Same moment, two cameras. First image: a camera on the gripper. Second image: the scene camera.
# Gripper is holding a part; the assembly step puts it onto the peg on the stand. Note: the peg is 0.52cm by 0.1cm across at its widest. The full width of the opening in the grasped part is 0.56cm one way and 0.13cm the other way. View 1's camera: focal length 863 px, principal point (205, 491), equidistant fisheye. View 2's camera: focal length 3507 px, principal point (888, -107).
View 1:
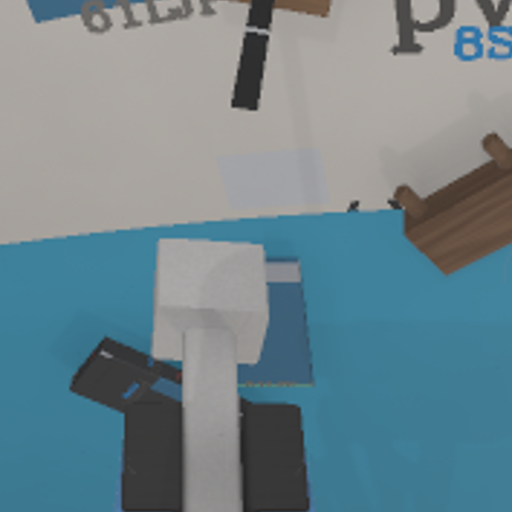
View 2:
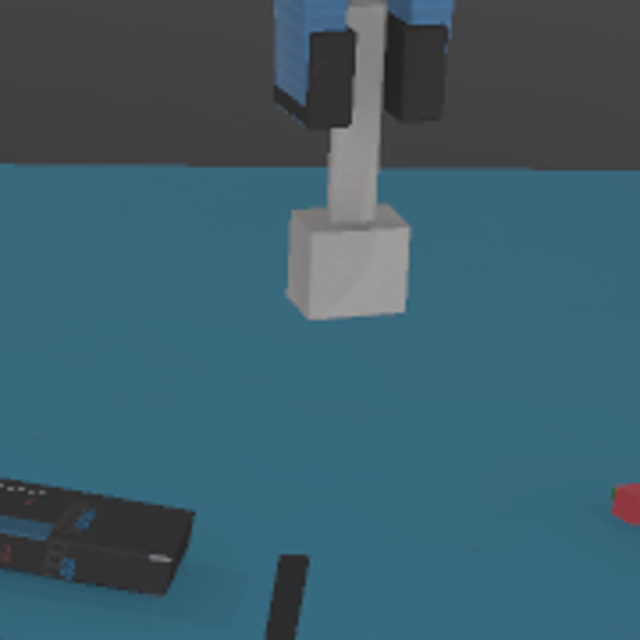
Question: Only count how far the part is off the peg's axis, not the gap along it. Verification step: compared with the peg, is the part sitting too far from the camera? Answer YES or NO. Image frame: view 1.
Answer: YES

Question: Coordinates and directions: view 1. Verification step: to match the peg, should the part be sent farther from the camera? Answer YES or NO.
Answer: NO

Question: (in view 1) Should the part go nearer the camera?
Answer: Yes

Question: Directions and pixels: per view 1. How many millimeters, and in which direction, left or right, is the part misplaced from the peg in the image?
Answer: 2 mm, left

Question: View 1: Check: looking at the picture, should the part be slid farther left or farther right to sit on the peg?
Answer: Farther right

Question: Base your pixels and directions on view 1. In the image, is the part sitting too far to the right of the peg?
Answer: No

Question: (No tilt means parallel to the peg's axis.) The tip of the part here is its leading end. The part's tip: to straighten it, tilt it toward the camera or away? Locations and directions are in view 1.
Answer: Toward, by 2°.

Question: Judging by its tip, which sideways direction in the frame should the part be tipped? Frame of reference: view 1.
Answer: Right

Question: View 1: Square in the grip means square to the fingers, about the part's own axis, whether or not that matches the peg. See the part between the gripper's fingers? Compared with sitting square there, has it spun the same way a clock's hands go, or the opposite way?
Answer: It has spun the same way as a clock's hands, by 4°.

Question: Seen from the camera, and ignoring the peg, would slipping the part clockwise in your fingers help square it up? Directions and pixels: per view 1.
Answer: No
